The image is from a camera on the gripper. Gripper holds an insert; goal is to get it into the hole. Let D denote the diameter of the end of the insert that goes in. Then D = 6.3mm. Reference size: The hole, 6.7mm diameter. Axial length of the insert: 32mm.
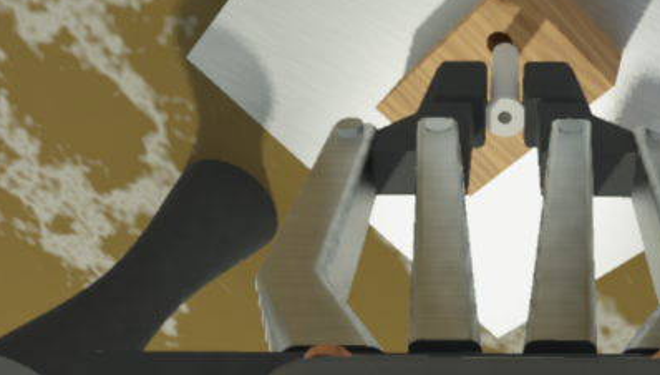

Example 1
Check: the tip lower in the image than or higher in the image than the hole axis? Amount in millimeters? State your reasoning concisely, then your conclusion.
Tip at (505,55), hole at (499,44)
Gap along the axis ≈ 1.8 mm
Pushed straight in, it lands at (507,52)
Its miss has a component of 7.3 px down in the image
Scale that way ≈ 3.76 px/mm
Offset = 7.3 / 3.76 = 1.9 mm
So: lower, 1.9 mm
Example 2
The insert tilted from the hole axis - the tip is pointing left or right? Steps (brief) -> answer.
Tip at (505,55)
30 mm back along its center line: (504,113)
If it were straight, that would be at (468,115)
The difference has a component of 35.1 px right
At about 4.83 px/mm, that's 35.1 / 4.83 = 7.3 mm
Its back end leans asin(7.3 / 30) = 14° that way, so its tip points left
So: left
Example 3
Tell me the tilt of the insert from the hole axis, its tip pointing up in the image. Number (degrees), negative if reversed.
-2
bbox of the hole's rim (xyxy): [486, 31, 512, 56]
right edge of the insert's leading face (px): (518,55)
